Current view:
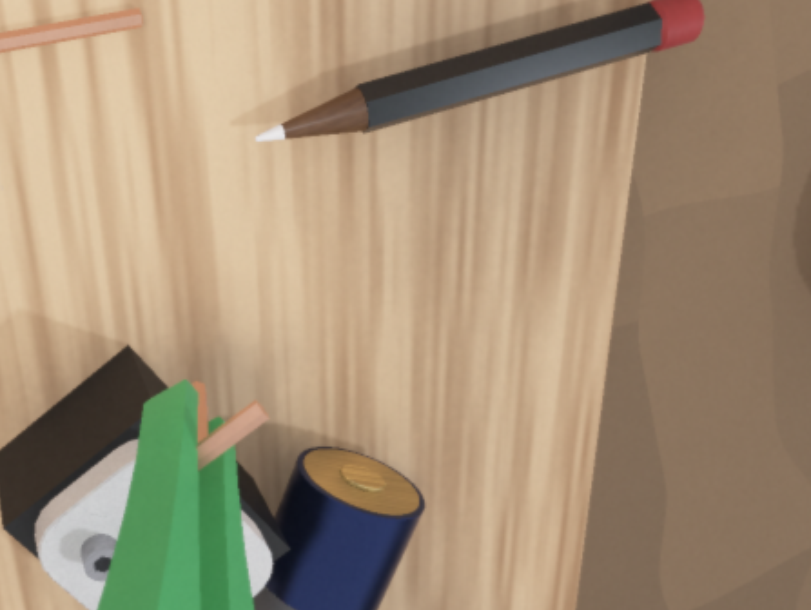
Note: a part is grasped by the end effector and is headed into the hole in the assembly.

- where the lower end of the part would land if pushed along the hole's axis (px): (196,388)
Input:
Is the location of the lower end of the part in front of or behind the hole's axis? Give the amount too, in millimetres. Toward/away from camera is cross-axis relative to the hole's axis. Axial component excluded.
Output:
33 mm in front
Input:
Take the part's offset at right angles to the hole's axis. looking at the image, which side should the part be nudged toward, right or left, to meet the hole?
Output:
left
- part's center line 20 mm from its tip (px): (198,422)
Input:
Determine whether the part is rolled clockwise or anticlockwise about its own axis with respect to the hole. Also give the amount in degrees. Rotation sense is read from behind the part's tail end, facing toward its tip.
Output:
Can't tell exactly from this view: probably between 18° clockwise and 12° anticlockwise. I'd look again from closer, or from another side.
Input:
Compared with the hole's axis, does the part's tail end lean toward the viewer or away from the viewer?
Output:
toward
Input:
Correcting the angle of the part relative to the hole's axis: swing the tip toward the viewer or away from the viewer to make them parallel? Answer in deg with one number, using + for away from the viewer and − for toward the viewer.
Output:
-14
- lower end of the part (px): (197,389)
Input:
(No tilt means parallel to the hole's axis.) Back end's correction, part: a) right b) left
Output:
a
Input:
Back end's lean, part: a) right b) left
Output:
b
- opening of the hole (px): (103,565)
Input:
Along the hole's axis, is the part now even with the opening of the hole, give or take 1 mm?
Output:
yes
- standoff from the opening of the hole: 1 mm
